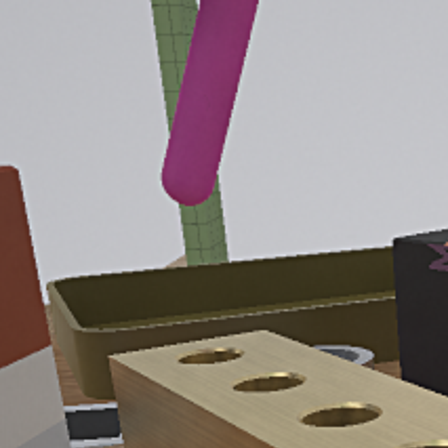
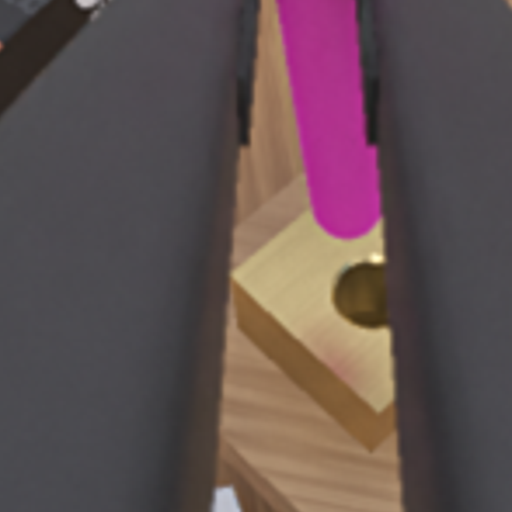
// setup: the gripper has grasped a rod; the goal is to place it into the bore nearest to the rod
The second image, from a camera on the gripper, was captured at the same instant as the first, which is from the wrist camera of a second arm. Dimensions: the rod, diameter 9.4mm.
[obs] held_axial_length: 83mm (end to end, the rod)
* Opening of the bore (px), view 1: (209, 355)
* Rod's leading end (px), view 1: (182, 204)
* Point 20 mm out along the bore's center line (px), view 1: (195, 248)
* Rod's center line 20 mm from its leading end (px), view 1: (208, 93)
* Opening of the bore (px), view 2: (372, 292)
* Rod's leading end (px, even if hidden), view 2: (351, 229)
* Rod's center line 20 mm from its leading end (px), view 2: (333, 111)
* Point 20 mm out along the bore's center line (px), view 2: (379, 233)
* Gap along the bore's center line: 27 mm
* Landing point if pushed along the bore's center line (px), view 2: (345, 310)
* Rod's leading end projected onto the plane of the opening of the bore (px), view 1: (202, 350)
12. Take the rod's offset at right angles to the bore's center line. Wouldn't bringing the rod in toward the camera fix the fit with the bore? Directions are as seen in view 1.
Yes
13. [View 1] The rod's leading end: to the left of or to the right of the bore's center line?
Left
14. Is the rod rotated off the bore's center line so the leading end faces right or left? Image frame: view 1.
Left
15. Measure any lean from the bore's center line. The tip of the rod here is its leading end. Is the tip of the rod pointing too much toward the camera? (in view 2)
Yes
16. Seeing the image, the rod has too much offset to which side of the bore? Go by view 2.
The left
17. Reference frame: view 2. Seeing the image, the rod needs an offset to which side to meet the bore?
The right
